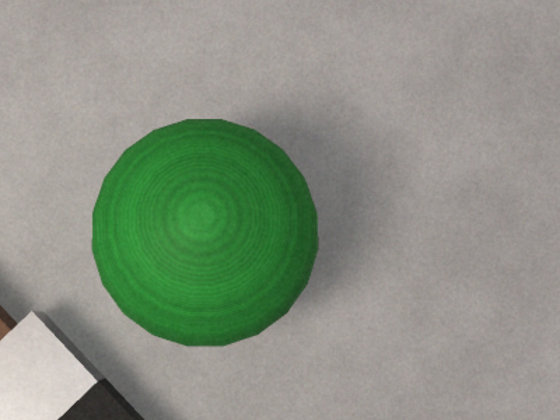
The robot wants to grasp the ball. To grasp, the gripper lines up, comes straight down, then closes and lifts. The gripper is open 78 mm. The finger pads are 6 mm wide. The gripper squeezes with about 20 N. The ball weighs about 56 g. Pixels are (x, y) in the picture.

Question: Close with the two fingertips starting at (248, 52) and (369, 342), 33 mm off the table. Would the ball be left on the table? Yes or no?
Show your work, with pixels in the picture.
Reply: Way in: clear.
The fingers overlap it by 10 mm from their tips.
They only catch its edge, so the first finger pushes it aside.
Answer: Yes
